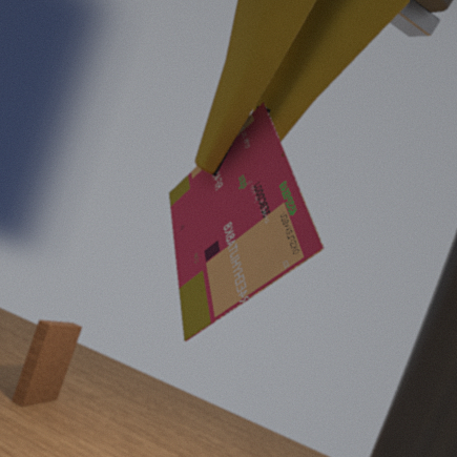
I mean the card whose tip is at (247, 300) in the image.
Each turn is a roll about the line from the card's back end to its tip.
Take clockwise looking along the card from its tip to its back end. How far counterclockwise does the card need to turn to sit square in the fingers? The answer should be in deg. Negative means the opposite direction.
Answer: 13
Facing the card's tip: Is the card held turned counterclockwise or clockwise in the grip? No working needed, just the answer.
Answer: clockwise
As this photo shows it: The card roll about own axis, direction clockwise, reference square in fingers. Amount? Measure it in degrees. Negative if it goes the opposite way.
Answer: 13
